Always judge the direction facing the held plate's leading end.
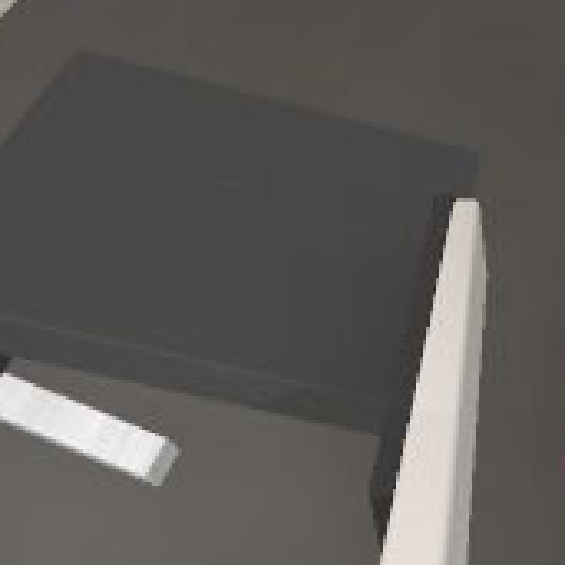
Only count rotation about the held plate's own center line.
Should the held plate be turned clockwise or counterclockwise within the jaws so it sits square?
Clockwise
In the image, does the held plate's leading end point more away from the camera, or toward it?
Away
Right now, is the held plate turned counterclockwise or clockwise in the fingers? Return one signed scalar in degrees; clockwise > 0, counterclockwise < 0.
-18
